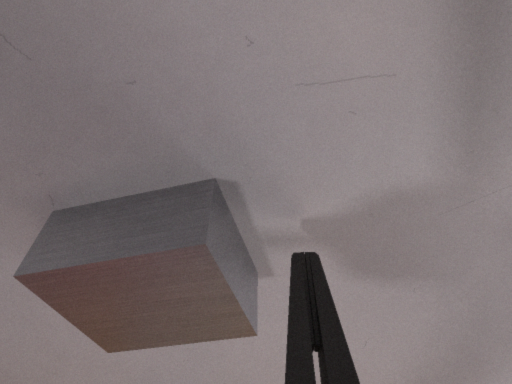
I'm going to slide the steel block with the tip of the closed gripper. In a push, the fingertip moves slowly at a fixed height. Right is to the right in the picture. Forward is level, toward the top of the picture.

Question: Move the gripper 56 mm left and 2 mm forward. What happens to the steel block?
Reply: It slides, and turns counterclockwise by about 20° (seen from above).
